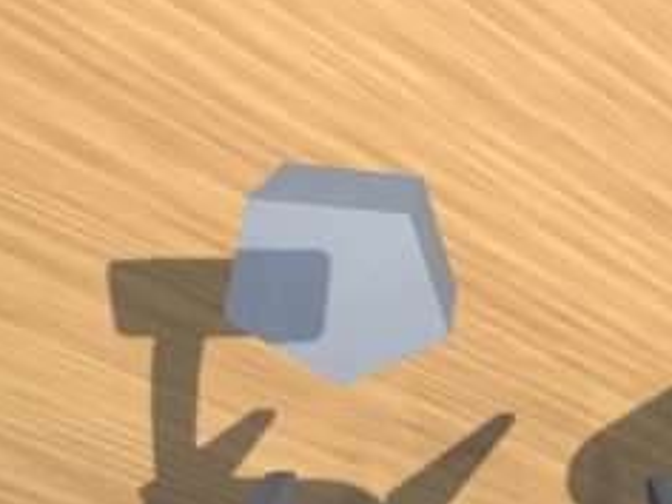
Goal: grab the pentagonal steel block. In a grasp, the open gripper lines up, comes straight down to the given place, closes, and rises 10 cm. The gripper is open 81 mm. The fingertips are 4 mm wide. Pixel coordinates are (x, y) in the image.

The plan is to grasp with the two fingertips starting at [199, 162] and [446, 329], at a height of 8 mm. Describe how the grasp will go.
It's held firmly, and lifts cleanly.
